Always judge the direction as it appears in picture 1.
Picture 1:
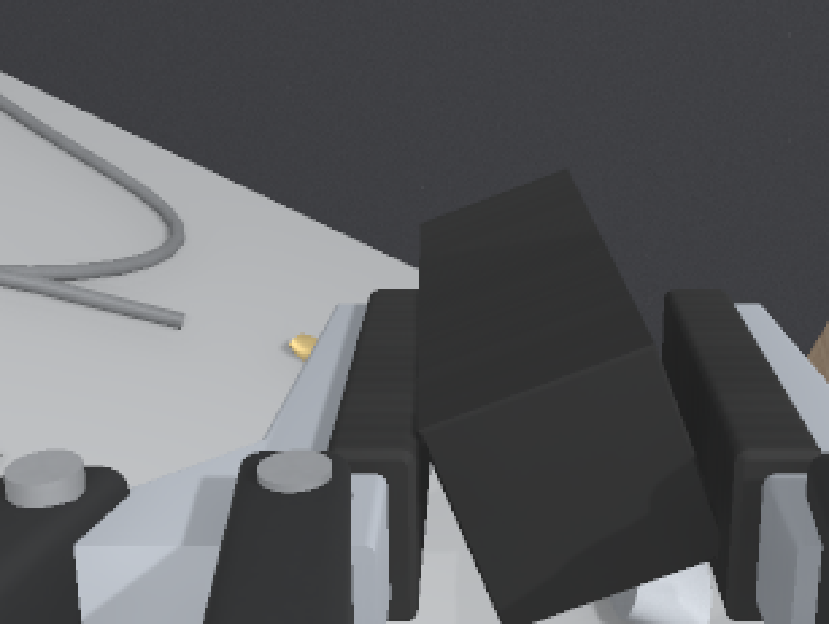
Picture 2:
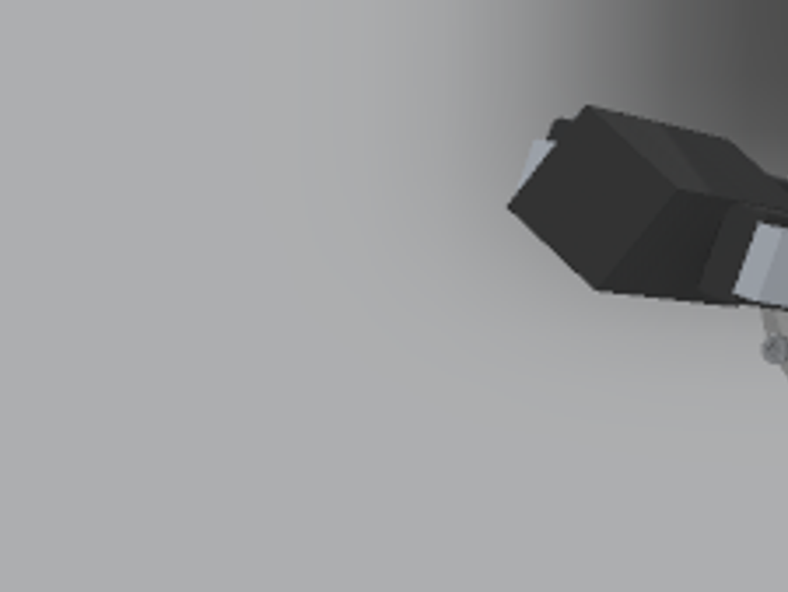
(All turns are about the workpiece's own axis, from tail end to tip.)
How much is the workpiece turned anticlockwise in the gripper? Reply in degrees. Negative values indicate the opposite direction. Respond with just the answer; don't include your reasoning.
+21
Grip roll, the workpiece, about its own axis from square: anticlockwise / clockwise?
anticlockwise
